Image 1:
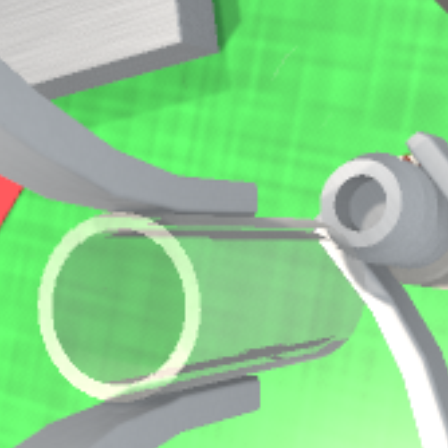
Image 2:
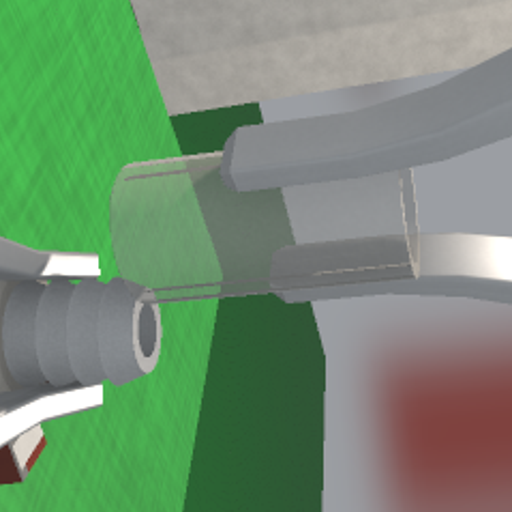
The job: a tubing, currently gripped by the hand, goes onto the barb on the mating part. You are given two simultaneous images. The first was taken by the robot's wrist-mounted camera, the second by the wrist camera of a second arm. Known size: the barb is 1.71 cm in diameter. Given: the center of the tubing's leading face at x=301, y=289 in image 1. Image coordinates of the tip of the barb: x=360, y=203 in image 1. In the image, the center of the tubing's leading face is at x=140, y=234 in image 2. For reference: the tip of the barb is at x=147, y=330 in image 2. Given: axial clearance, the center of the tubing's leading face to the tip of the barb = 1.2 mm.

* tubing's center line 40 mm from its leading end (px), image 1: x=122, y=306
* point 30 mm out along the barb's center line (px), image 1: x=250, y=171
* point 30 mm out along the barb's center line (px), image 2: x=337, y=324
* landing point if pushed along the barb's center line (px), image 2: x=133, y=234
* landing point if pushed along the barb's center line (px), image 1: x=305, y=289
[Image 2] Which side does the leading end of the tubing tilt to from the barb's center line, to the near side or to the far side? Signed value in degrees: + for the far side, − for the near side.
+4
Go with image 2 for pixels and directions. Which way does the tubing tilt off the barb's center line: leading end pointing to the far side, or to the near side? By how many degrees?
far side, 4 degrees
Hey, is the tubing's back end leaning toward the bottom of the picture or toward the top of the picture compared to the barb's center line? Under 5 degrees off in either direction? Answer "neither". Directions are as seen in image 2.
neither
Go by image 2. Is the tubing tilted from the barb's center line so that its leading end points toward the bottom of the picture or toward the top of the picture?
down
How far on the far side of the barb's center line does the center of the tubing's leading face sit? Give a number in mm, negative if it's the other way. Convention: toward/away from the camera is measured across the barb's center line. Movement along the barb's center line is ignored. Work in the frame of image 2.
-5
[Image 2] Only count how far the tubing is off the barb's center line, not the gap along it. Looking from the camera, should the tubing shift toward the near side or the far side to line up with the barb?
Far side
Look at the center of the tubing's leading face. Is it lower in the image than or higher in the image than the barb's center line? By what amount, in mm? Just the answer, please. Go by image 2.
higher, 15 mm
